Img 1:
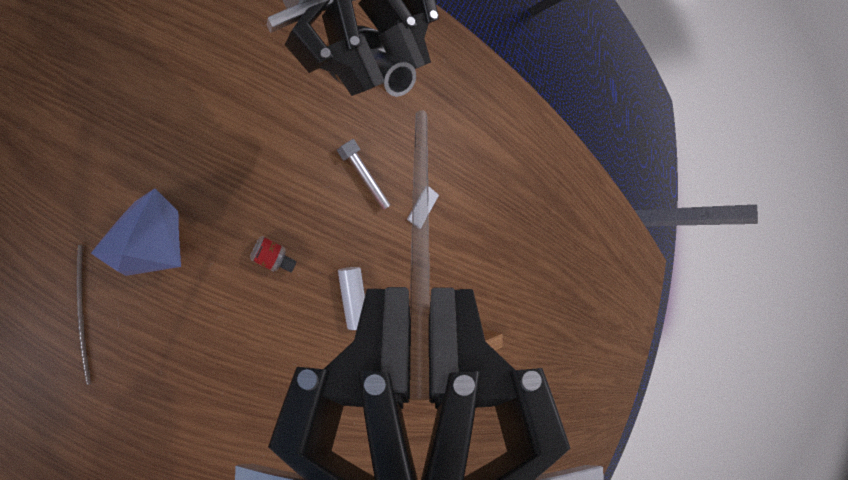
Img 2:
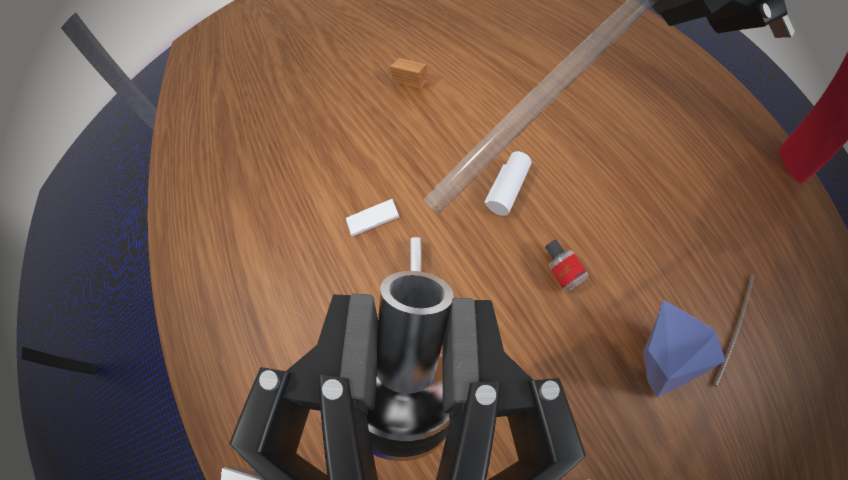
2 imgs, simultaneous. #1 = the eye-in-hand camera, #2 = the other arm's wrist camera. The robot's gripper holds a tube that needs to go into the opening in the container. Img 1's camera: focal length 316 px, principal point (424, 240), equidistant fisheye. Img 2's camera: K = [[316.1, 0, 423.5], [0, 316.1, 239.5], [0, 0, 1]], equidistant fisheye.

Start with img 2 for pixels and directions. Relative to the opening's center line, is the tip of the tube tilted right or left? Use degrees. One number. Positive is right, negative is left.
-35
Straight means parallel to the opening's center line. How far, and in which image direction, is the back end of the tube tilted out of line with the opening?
35° to the right
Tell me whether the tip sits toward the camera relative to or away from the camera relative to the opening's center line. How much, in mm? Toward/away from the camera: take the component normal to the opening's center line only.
away, 13 mm
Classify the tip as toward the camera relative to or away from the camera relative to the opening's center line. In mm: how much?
away, 13 mm
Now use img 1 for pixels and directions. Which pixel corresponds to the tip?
(421, 115)
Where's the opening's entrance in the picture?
(400, 79)
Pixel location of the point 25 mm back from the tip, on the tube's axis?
(421, 146)
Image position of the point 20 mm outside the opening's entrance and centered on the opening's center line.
(423, 92)
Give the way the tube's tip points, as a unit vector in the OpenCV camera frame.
[0.00, -0.82, 0.58]
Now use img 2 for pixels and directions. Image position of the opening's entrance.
(417, 290)
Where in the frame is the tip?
(432, 205)
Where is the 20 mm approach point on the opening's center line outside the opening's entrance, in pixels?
(428, 216)
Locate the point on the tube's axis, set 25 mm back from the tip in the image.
(501, 136)
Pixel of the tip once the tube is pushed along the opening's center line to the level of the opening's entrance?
(423, 265)
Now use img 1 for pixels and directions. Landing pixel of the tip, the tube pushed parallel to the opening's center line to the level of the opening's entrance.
(401, 101)
